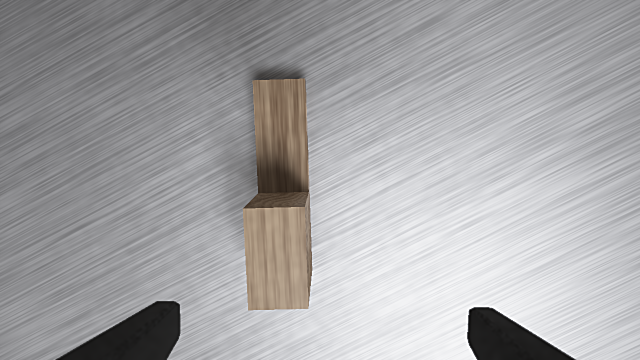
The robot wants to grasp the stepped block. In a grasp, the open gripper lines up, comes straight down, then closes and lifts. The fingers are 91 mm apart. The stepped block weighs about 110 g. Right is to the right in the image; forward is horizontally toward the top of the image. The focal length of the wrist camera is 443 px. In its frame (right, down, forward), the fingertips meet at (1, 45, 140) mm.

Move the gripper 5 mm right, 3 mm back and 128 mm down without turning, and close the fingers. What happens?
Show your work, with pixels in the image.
Open fingertips: (258, 231) and (408, 234)
Their height above the table: 49 mm
Way in: a finger hits the stepped block at (251, 230).
Answer: A finger hits the stepped block on the way in.

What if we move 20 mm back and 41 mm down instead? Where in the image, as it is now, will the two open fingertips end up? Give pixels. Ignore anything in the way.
(214, 321) and (434, 326)

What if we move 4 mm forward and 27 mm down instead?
(203, 277) and (445, 282)
